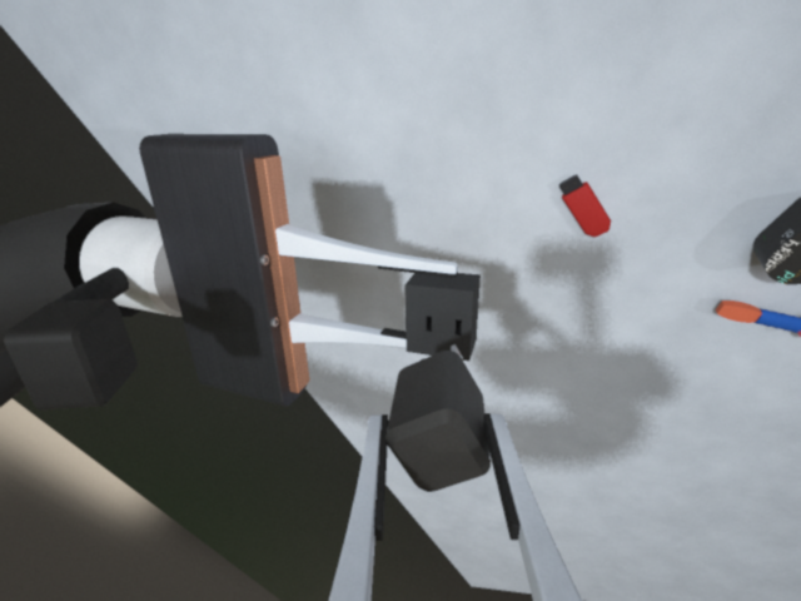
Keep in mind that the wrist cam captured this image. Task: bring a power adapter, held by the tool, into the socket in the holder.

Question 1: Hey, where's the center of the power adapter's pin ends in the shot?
x=441, y=358
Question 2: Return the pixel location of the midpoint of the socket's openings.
x=443, y=325
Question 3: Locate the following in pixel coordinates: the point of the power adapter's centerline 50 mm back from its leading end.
x=437, y=457
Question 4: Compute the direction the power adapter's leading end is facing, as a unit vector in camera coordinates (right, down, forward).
[0.11, -0.41, 0.91]
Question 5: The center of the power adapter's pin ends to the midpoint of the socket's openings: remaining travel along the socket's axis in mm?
24.6 mm
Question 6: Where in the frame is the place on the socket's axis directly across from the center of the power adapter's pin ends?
x=428, y=355
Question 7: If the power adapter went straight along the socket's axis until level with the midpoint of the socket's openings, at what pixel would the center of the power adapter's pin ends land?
x=454, y=327
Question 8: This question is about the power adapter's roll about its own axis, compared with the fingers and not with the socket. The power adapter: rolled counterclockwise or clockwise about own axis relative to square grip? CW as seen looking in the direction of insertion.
Counterclockwise
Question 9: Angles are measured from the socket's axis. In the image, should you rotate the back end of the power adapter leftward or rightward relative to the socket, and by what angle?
Leftward, 11°
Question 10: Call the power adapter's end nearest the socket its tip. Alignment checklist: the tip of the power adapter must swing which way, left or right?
right
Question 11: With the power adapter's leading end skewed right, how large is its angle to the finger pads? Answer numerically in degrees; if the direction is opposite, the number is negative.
+6
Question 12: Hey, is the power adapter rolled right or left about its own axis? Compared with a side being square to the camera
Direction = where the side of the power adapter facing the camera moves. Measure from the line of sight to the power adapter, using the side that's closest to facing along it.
Left
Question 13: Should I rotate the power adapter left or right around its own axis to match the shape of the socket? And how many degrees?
Right, 29 deg
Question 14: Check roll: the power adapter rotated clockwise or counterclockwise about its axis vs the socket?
Counterclockwise
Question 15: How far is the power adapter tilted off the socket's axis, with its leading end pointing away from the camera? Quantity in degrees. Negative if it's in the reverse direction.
+5
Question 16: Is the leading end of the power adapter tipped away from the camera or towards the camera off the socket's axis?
Away
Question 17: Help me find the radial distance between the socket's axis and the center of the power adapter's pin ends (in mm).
4.9 mm
